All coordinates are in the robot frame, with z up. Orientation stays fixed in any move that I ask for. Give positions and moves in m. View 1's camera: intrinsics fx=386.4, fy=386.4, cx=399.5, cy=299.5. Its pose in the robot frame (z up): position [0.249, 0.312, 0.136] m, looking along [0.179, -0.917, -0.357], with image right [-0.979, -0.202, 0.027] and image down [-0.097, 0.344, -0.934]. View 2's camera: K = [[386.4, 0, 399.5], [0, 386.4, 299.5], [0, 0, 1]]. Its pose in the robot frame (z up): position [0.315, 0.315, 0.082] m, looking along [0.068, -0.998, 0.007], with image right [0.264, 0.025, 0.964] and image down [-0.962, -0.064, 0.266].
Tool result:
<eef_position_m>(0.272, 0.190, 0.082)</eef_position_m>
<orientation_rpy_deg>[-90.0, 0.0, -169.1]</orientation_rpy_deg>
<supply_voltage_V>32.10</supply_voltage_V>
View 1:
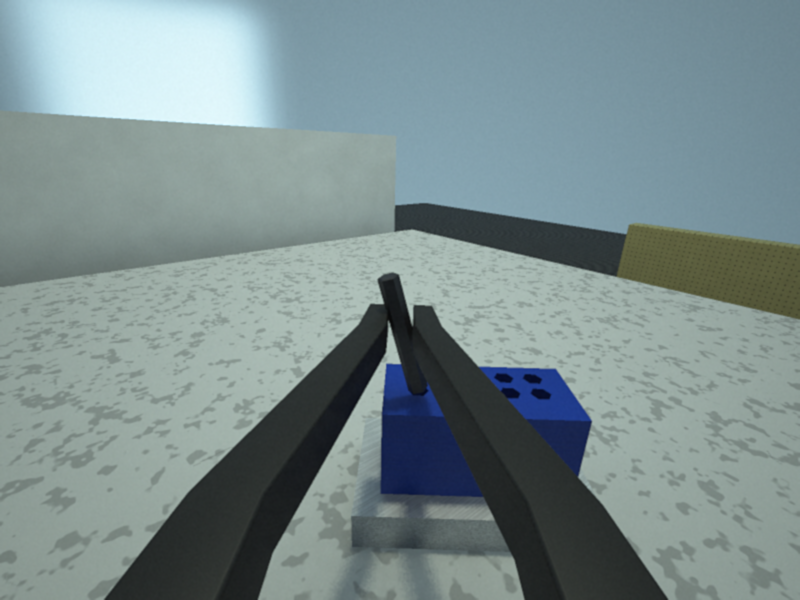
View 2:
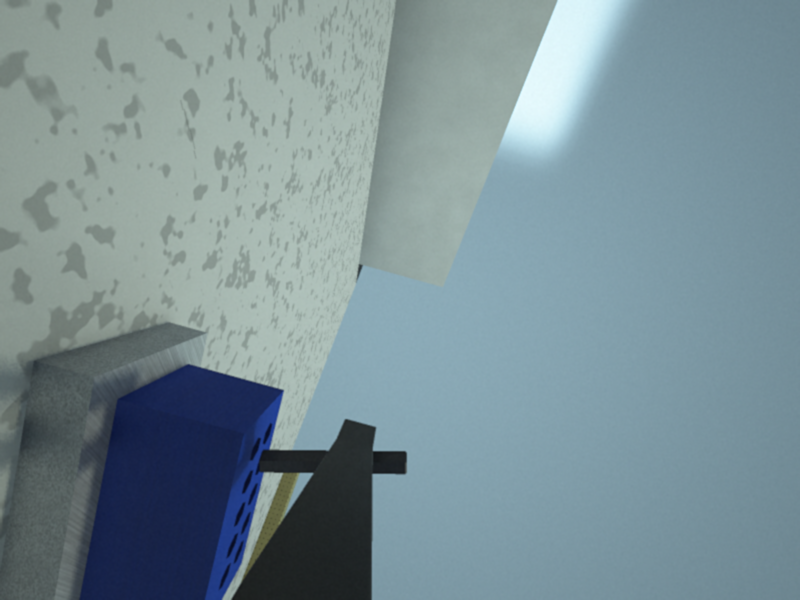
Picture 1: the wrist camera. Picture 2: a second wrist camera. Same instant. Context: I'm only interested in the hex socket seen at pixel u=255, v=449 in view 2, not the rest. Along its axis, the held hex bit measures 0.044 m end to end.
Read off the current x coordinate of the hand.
0.272 m

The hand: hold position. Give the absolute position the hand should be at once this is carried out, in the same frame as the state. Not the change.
(0.272, 0.190, 0.082)
